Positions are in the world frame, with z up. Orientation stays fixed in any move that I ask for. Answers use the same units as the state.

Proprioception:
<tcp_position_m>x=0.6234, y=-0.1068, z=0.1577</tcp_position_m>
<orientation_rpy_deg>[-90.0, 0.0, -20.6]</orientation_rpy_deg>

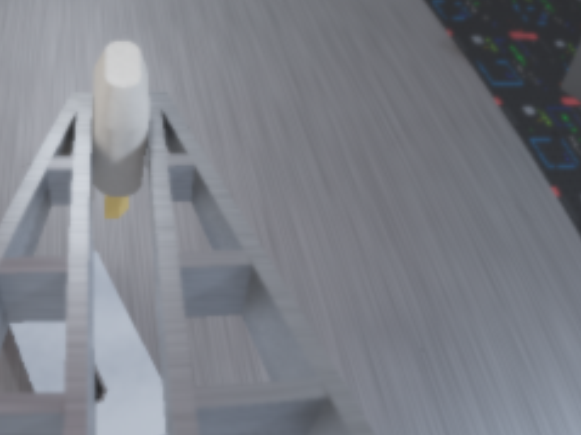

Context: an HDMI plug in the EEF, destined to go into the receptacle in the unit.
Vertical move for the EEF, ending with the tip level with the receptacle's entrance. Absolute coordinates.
x=0.6234, y=-0.1068, z=0.0805
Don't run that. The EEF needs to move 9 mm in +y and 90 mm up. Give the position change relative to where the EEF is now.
x=0.0000, y=0.0090, z=0.0900
